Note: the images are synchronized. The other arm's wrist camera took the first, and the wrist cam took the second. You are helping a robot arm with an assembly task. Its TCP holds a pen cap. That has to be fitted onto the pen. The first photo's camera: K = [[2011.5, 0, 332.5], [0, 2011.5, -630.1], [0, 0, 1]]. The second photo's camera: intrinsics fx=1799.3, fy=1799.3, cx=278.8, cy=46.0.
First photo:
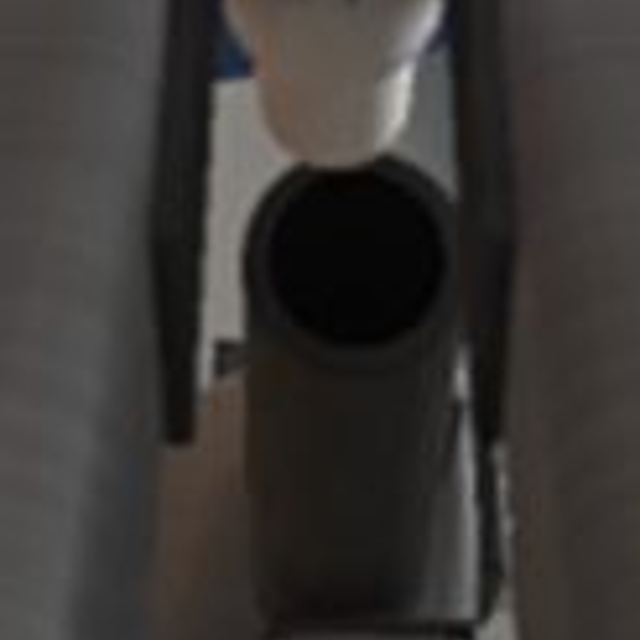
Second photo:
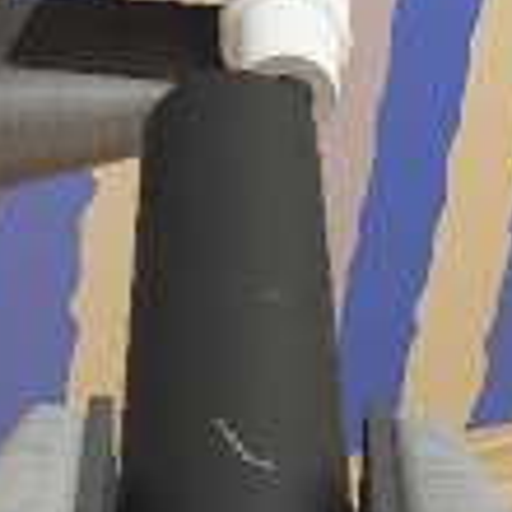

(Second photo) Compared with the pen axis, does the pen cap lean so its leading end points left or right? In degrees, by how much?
Left, 2 deg
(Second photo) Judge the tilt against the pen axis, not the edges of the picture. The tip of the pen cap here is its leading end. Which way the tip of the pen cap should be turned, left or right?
It should be turned to the right.
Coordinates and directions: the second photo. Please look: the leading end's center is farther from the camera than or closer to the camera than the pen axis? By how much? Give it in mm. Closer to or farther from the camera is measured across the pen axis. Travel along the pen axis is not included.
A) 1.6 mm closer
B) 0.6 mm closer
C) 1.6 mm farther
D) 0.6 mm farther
A
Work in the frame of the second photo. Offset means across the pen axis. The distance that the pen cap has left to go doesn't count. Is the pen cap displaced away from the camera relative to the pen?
No
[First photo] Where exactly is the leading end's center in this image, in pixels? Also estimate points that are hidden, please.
(356, 256)
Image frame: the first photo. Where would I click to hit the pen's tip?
(333, 156)
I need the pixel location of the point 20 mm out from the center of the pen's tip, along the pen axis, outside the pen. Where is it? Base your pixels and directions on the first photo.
(333, 299)
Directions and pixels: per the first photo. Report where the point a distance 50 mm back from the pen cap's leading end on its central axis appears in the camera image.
(339, 531)
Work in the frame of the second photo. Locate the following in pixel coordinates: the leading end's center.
(230, 144)
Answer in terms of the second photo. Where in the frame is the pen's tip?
(285, 139)
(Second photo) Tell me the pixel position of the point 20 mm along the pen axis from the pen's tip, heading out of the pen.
(286, 270)
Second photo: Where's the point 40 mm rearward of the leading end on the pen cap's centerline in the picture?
(233, 465)
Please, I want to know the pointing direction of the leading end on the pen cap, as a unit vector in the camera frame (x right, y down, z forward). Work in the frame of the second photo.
[-0.03, -0.47, 0.88]
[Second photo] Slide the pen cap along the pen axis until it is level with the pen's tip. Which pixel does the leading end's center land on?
(231, 122)
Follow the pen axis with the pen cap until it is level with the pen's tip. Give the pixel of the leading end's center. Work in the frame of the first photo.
(357, 228)
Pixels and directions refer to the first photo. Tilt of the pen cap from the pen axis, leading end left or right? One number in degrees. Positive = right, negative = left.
+1
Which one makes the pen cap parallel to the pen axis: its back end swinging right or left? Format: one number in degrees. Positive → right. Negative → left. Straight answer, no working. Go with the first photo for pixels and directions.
+1
